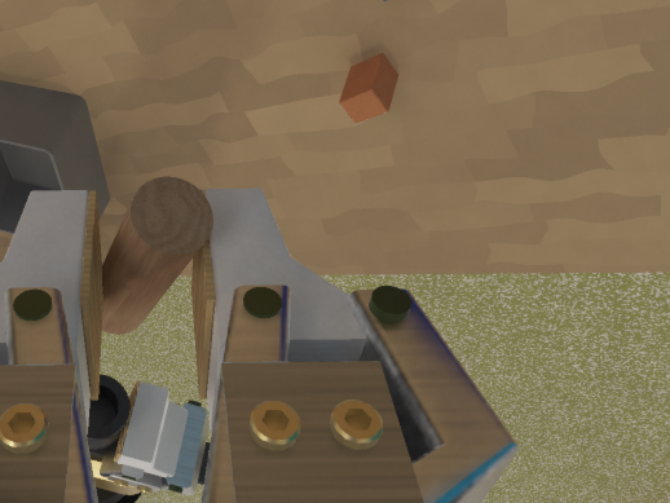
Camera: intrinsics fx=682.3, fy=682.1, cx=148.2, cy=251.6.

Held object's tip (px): (117, 305)
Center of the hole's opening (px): (97, 406)
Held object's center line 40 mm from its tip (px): (170, 217)
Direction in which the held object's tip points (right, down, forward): [-0.22, 0.36, 0.91]
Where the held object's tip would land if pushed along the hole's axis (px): (102, 379)
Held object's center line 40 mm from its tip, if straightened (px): (135, 213)

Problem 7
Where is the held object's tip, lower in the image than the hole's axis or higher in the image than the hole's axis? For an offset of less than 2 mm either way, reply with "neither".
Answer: Higher

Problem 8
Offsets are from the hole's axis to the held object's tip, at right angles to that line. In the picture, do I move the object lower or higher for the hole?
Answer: Move it lower in the picture.

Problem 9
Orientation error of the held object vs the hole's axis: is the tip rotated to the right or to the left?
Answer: Left

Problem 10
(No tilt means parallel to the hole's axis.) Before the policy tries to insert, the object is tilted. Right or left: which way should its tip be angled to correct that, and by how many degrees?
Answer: Right, 7 degrees
